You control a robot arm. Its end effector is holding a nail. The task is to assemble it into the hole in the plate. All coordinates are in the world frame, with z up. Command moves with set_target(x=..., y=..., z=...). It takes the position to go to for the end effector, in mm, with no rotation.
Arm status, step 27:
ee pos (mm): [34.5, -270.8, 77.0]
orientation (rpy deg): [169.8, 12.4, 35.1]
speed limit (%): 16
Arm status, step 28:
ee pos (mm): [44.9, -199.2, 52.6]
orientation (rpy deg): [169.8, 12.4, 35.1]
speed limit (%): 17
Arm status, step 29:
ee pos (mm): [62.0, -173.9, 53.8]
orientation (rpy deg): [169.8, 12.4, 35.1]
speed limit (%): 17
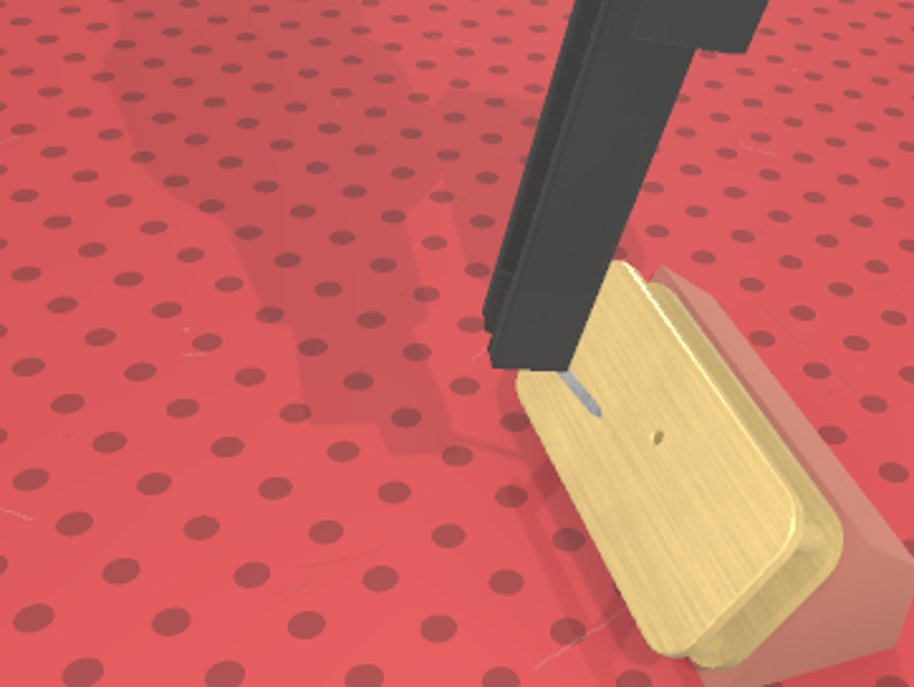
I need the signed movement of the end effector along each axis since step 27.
[27.5, 96.9, -23.2]

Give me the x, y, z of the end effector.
[62.0, -173.9, 53.8]
